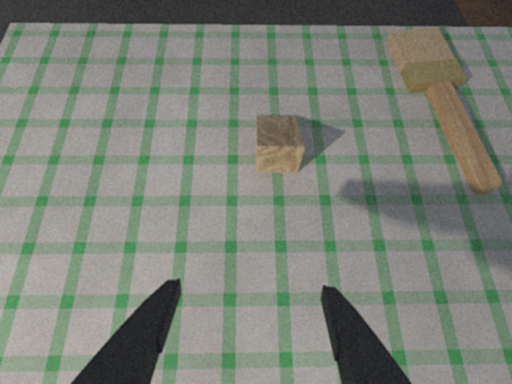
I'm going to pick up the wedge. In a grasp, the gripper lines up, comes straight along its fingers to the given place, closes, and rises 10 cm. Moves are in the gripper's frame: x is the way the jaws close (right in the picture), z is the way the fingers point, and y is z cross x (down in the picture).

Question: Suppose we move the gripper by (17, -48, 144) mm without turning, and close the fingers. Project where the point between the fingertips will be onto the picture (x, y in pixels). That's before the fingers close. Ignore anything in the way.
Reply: (281, 110)

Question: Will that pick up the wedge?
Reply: No.

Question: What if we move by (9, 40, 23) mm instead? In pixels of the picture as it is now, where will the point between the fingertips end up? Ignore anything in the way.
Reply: (266, 314)

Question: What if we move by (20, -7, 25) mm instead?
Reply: (293, 243)
